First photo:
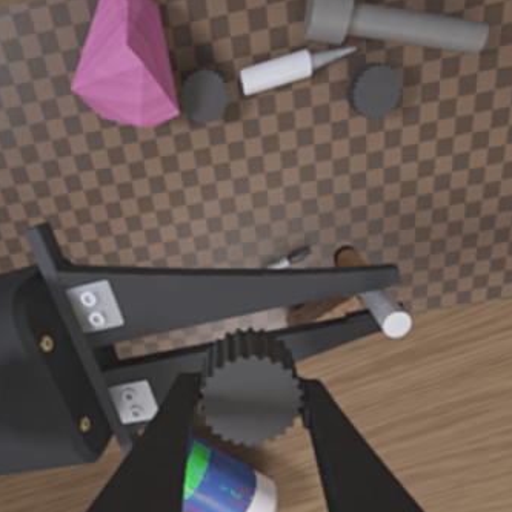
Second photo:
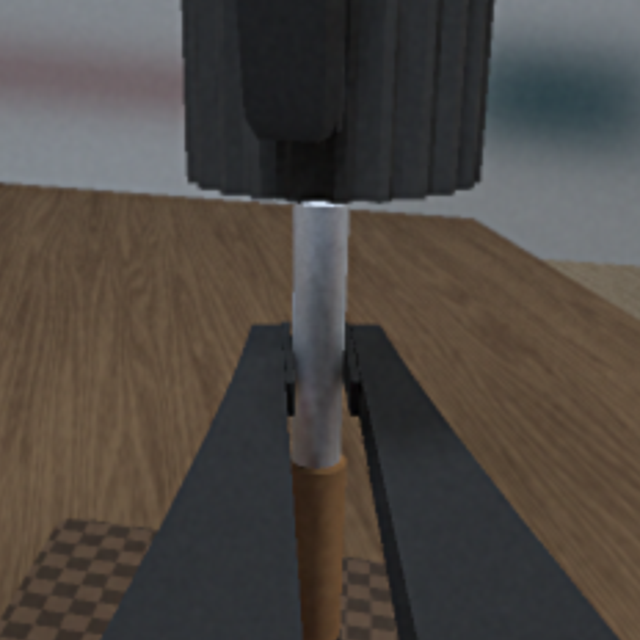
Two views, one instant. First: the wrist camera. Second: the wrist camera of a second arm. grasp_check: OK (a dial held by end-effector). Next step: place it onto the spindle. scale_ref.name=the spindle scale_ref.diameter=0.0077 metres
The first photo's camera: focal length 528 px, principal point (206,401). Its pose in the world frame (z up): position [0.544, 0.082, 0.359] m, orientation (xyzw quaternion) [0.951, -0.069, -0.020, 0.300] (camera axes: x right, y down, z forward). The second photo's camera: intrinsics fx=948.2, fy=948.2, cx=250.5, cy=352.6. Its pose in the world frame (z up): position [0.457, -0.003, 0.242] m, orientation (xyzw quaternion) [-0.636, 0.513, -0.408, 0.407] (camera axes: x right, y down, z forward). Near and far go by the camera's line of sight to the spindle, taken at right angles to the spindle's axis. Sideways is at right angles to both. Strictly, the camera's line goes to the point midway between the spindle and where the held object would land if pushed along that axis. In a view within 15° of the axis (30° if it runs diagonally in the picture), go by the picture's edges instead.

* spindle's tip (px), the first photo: (397,324)
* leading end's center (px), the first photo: (248,370)
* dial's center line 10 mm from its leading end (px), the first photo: (249,386)
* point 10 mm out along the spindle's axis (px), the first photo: (407,337)
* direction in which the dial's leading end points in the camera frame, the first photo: [0.03, -0.49, 0.87]
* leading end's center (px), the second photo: (331,175)
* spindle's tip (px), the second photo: (322,201)
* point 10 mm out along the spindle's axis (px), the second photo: (323,128)
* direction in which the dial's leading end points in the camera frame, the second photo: [0.01, 0.94, 0.34]
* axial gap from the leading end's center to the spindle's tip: 11 mm
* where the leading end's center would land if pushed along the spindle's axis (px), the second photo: (328,292)
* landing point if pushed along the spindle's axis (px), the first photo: (246,354)

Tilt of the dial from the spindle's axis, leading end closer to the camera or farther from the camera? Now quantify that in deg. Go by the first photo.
0 deg

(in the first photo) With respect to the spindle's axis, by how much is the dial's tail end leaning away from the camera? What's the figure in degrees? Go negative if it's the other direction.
0

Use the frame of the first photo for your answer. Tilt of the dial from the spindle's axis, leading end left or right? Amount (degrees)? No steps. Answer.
0 deg
